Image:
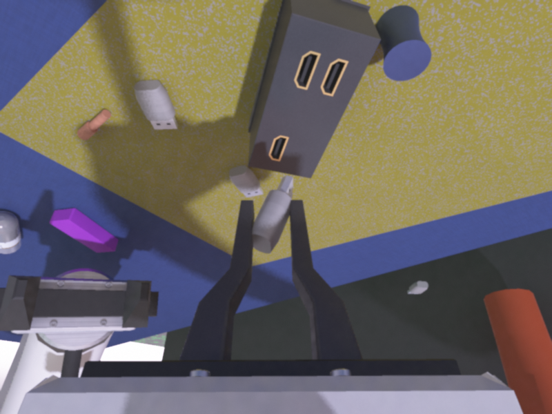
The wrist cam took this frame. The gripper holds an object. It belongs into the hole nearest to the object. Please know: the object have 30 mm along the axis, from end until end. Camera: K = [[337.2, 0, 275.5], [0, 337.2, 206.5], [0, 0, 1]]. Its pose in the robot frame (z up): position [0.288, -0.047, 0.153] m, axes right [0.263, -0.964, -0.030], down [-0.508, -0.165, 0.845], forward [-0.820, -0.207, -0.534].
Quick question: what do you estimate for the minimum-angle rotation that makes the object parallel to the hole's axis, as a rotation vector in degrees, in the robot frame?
[19, 12, -2]
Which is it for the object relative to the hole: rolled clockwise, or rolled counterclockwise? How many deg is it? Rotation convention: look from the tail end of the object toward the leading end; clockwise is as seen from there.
Counterclockwise, 15°
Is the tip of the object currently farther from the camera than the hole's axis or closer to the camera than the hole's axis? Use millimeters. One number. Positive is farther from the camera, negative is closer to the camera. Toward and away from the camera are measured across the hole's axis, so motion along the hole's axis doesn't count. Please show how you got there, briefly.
Leading end at x=287, y=185, hole at x=277, y=148
Gap along the axis ≈ 31.7 mm
Pushed straight in, it lands at x=286, y=137
Its miss has a component of 10.4 px closer to the camera
Scale that way ≈ 1.59 px/mm
Offset = 10.4 / 1.59 = 6.5 mm
So: -6.5
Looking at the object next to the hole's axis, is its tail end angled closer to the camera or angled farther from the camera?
Farther
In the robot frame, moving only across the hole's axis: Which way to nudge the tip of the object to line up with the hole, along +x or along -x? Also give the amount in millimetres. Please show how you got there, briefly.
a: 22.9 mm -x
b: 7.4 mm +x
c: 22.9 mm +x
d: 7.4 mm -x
Move right ≈ -4.2 mm, along [0.29, -0.96, -0.04]
Move farther from the camera ≈ 6.5 mm, along [-0.95, -0.30, 0.12]
x: -4.2 × 0.29 + 6.5 × -0.95 = -7.4 mm
So: d
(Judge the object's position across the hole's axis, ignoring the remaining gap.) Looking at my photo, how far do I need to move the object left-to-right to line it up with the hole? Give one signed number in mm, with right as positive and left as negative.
-4.2 mm
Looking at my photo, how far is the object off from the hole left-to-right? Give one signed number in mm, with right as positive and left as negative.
+4.2 mm
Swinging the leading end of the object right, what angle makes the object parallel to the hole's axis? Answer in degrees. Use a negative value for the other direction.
-22
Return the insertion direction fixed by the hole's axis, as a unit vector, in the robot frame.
[-0.13, 0.00, -0.99]
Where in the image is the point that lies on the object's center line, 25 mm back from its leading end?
x=265, y=233
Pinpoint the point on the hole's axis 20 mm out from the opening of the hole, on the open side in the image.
x=278, y=176
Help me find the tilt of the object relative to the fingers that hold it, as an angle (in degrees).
22°
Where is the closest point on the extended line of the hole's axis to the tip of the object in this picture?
x=278, y=195
